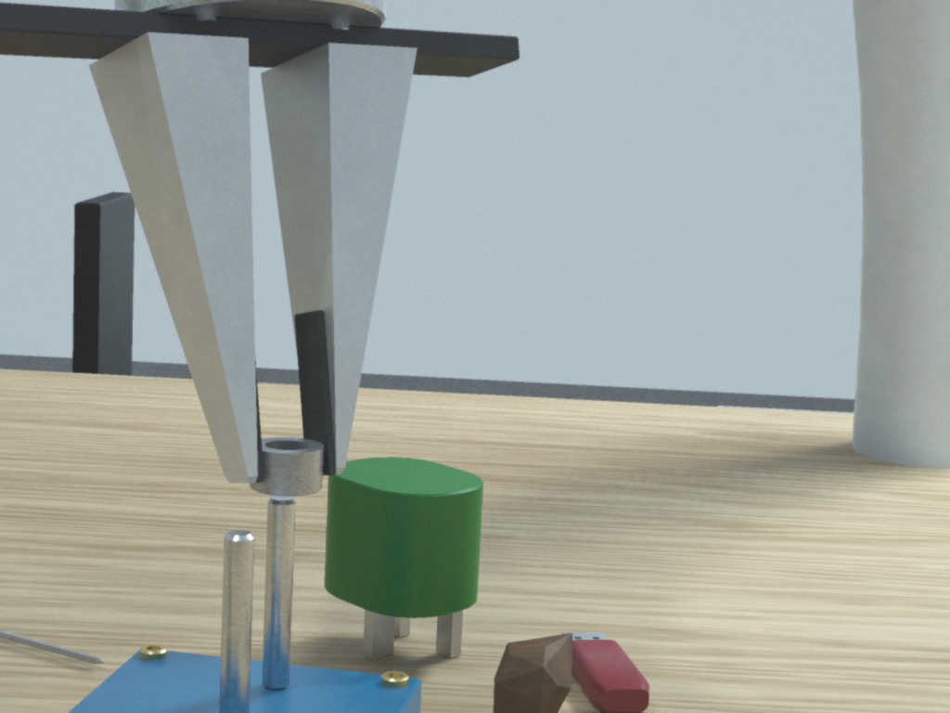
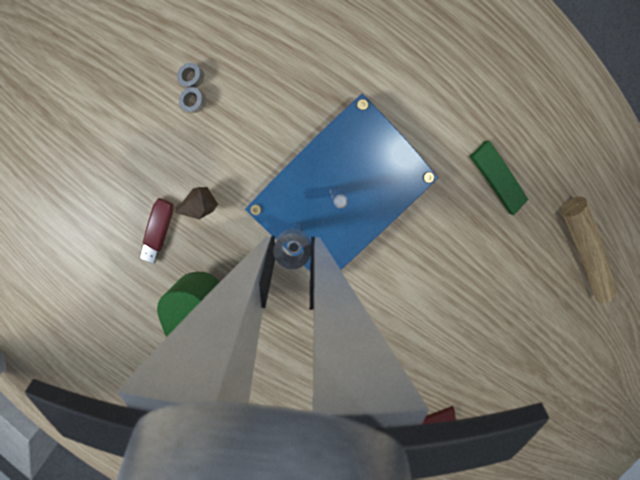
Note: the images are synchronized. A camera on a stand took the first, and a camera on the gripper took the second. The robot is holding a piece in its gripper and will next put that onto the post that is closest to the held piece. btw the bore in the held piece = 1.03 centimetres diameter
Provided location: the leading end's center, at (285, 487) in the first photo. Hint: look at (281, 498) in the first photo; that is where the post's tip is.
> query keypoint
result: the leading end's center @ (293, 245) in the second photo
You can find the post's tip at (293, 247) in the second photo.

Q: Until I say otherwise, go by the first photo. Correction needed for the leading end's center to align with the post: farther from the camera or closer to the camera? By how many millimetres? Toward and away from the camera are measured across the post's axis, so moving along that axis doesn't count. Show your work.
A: The first photo: leading end at (285, 487), post at (281, 498)
The second photo: leading end at (293, 245), post at (293, 247)
Let g be the gap along the axis, d the offset away from the first photo's camera, and s the offset to the right in the first photo
s ≈ 0.8 mm
In the first photo it looks 2.5 mm out along the axis: 0.97 g + 0.25 d = 2.5
In the second photo it looks -0.7 mm out along the axis: 0.29 g + 0.92 d - 0.26 s = -0.7
Solving: g = 3.0 mm, d = -1.5 mm
So: 1.5 mm farther

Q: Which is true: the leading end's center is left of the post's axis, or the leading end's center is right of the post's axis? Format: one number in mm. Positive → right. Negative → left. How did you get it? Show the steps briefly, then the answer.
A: Leading end at (285, 487), post at (281, 498)
Gap along the axis ≈ 2.9 mm
Pushed straight on, it lands at (285, 499)
Its miss has a component of 3.6 px right
Scale that way ≈ 4.35 px/mm
Offset = 3.6 / 4.35 = 0.8 mm
So: 0.8

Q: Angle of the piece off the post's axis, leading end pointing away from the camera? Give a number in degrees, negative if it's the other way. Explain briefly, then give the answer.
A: Leading end at (285, 487)
10 mm back along its center line: (287, 444)
If it were straight, that would be at (287, 444)
The difference has a component of 0.0 px closer to the camera
At about 0.96 px/mm, that's 0.0 / 0.96 = 0.0 mm
Its tail end leans asin(0.0 / 10) = 0° that way
So: 0
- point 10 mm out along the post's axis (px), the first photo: (283, 455)
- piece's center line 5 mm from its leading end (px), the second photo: (292, 248)
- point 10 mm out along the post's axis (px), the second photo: (292, 253)
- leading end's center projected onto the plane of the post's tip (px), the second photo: (293, 243)

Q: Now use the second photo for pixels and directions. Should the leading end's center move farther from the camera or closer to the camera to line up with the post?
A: farther
